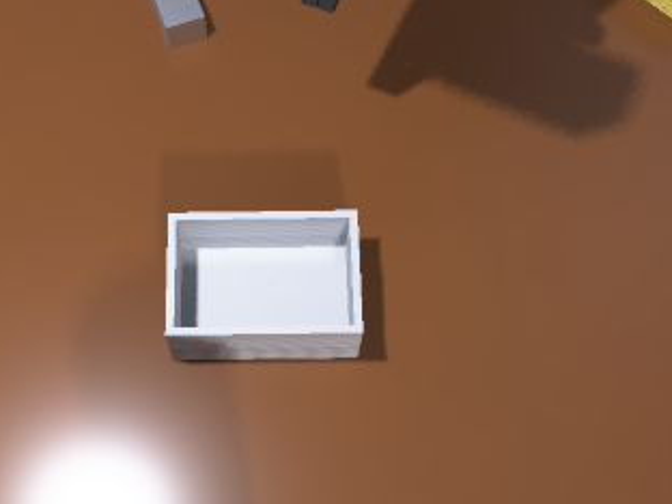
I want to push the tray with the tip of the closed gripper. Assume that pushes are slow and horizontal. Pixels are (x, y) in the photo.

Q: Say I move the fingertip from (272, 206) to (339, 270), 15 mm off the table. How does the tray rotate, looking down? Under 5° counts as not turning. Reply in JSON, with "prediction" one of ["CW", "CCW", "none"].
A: {"prediction": "CW"}
